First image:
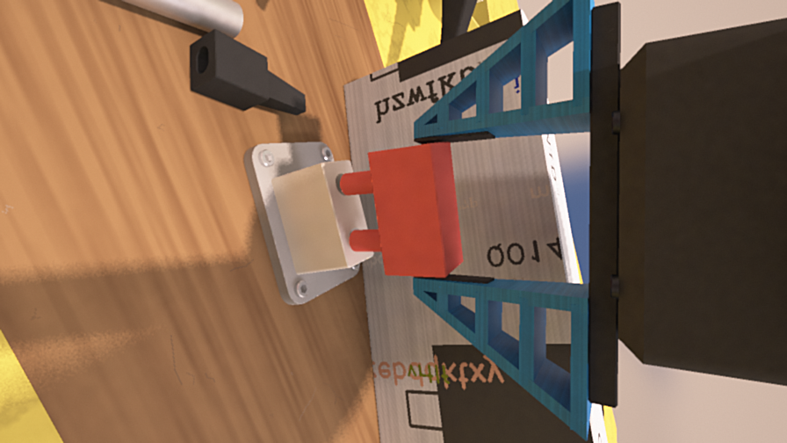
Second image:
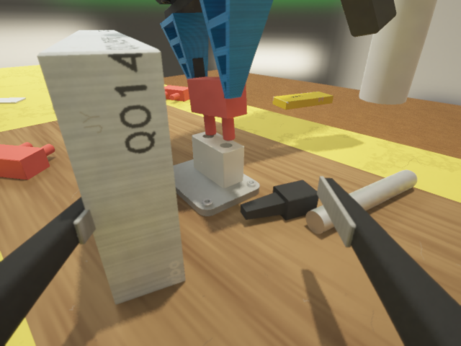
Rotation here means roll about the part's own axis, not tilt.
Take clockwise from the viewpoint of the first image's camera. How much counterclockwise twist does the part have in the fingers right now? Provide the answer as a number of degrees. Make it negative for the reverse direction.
+12
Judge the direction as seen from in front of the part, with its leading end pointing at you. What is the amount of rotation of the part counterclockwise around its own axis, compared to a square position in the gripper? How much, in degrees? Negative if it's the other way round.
-12
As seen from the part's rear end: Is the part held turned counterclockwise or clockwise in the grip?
counterclockwise
